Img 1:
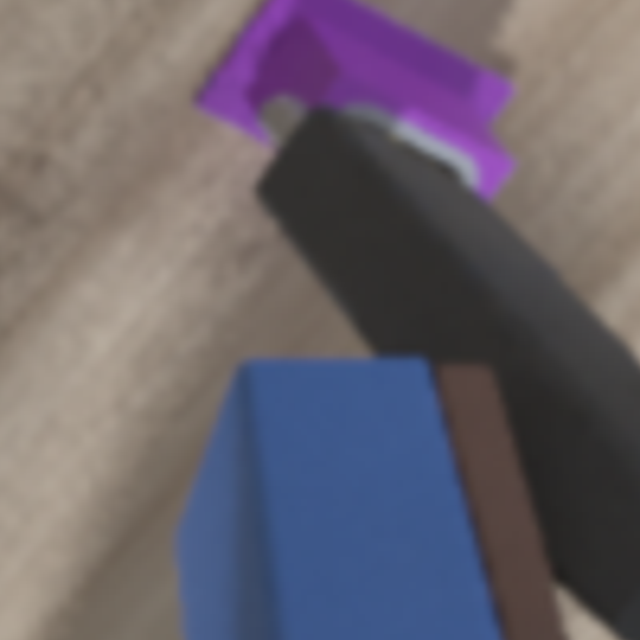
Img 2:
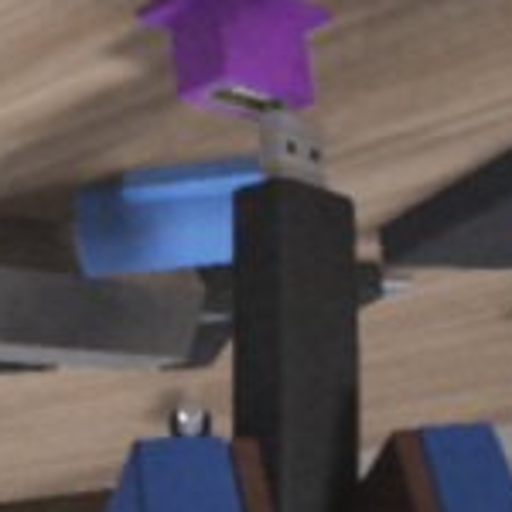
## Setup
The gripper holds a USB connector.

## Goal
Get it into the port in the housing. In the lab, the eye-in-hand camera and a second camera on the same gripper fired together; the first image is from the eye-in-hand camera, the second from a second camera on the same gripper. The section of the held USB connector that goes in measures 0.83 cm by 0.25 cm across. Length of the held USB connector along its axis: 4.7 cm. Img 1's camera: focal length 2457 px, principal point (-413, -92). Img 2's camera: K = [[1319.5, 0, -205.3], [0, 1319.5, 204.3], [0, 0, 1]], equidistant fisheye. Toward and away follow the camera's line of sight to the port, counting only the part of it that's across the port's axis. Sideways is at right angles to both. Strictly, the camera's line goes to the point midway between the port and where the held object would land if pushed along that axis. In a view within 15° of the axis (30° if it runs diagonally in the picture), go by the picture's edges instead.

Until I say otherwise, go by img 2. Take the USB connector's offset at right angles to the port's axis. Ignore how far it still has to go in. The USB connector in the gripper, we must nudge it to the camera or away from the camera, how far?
To the camera, 3.6 mm.
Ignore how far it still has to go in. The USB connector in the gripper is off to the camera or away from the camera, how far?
Away from the camera, 3.6 mm.
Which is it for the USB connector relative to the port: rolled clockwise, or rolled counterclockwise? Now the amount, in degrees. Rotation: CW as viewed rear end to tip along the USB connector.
Clockwise, 3°
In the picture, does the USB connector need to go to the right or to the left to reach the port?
It needs to go to the left.
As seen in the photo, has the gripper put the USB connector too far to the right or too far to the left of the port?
It has put it too far to the right.
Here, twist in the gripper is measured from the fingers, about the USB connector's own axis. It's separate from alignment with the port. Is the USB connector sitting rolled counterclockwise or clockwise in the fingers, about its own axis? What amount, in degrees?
Clockwise, 31°
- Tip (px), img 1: (320, 140)
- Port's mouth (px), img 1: (397, 161)
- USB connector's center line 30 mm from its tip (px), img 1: (551, 409)
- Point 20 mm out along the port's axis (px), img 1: (521, 352)
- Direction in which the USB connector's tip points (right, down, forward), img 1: [-0.06, -0.31, 0.95]
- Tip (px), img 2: (291, 119)
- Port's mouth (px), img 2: (247, 99)
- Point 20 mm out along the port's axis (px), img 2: (270, 317)
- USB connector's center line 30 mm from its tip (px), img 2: (297, 448)
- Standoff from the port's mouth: 1.1 mm
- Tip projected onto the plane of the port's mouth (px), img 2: (289, 108)
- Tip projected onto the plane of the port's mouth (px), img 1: (315, 131)
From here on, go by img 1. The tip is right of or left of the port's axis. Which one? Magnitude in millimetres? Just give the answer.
Left, 3.0 mm
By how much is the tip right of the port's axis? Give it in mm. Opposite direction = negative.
-3.0
